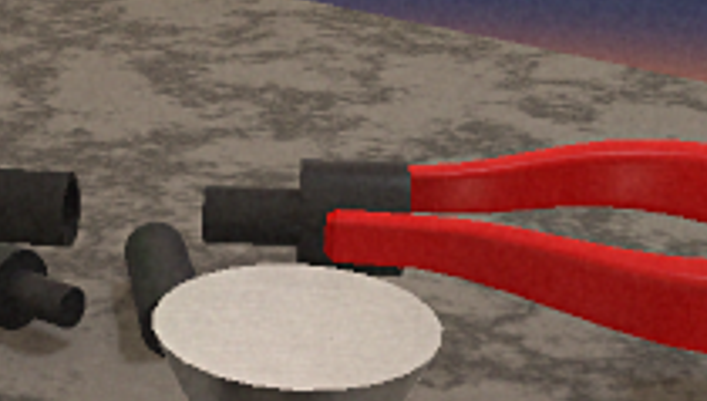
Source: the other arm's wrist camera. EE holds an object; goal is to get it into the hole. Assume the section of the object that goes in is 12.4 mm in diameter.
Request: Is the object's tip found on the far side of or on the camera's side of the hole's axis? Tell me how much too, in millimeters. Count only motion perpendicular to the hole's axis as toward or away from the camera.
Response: Hard to tell from this view: probably between 1 mm to the camera's side and 11 mm to the far side. I'd look again from closer, or from another side.
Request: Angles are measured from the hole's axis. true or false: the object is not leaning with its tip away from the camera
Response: true
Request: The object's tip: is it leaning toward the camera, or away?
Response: toward
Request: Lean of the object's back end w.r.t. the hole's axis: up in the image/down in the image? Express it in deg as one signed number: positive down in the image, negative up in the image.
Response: -2.5
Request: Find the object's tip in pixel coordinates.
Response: [204, 214]
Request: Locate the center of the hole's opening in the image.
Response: [71, 210]
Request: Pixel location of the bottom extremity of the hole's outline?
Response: [69, 240]
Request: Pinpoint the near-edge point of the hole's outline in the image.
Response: [62, 210]
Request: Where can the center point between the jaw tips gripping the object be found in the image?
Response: [329, 207]
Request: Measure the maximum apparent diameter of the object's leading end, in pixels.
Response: 56 px
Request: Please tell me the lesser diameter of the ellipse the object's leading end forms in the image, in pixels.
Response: 3 px
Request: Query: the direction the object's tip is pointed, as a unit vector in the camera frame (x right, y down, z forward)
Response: [-1.00, -0.03, 0.06]
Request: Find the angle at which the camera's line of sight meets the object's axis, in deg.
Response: 86.8°
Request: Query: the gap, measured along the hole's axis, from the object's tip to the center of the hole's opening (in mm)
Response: 29 mm
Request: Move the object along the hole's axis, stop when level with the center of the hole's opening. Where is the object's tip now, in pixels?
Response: [74, 205]
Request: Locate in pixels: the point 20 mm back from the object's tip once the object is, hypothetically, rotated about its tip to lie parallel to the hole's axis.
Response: [297, 221]
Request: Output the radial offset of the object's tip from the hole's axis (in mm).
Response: 3 mm
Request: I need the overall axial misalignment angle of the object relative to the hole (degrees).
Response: 5.8°
